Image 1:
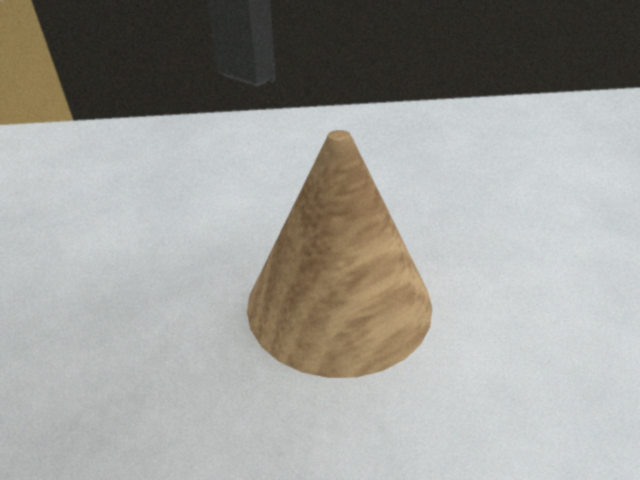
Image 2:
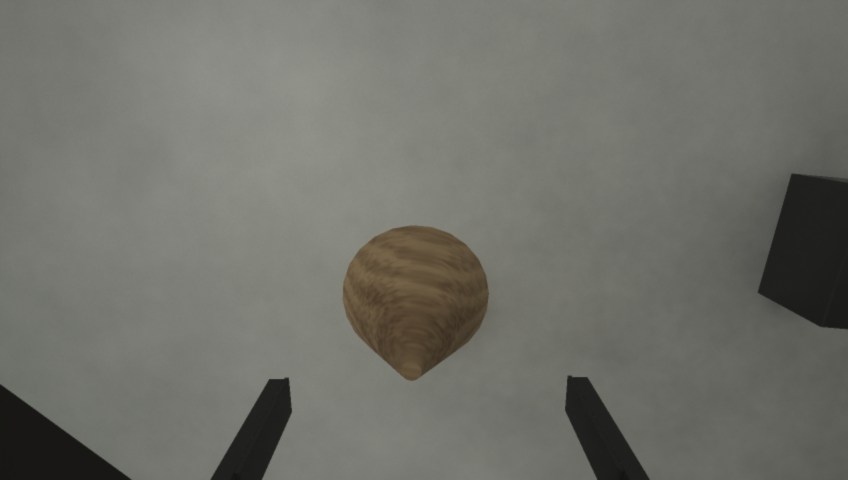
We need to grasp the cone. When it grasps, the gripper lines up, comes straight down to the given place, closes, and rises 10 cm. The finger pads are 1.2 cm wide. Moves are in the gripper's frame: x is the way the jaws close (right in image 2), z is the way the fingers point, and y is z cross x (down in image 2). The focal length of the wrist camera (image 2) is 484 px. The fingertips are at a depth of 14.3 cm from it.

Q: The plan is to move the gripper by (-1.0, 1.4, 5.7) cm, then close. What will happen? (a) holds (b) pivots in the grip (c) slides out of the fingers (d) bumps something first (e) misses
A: a

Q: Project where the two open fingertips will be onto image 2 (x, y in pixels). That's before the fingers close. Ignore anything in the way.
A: (307, 345) and (501, 344)

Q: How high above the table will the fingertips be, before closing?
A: 5.6 cm

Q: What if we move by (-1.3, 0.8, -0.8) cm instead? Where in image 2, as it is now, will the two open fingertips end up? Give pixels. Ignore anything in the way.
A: (240, 435) and (527, 434)

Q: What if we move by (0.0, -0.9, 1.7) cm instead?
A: (302, 340) and (552, 338)

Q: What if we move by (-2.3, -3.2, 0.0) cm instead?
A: (197, 292) and (488, 290)

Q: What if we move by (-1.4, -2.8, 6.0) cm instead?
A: (291, 247) and (494, 245)
